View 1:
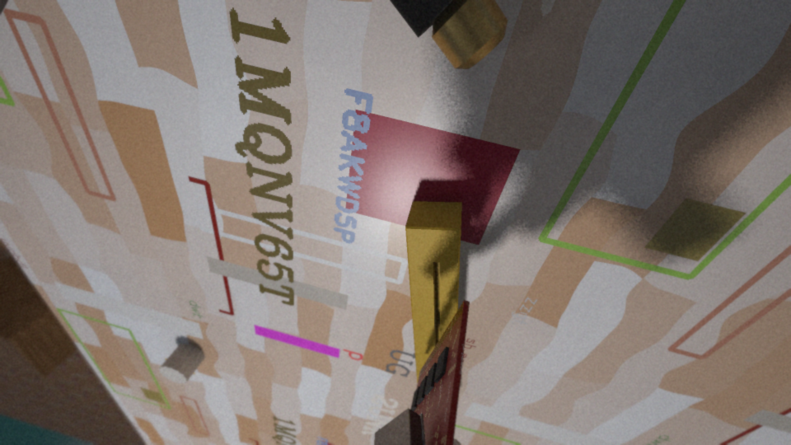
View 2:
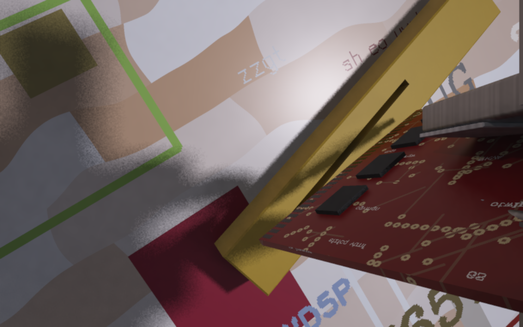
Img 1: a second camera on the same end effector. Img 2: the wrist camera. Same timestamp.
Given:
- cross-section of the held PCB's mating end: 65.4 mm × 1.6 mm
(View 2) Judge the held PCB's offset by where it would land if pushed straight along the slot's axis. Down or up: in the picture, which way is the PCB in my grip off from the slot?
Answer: down

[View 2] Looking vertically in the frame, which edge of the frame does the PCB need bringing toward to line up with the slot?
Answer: The top edge

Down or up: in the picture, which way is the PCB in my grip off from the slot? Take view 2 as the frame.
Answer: down

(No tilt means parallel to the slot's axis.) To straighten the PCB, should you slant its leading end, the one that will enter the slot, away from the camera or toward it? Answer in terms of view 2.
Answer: away

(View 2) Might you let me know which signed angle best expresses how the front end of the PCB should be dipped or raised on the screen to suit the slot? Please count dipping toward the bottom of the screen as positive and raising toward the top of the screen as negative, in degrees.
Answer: -5°

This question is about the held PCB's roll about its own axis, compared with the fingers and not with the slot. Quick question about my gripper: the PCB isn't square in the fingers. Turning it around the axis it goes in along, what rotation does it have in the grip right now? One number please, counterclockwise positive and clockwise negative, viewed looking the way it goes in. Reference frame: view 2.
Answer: 31°

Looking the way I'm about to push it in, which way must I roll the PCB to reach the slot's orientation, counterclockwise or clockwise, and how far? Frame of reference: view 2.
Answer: Counterclockwise, 15°.

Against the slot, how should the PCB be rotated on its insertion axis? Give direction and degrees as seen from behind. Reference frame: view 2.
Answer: Anticlockwise 15°

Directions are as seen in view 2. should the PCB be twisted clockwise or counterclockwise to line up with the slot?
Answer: counterclockwise

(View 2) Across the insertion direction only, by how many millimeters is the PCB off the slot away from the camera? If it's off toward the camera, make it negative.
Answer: -6 mm
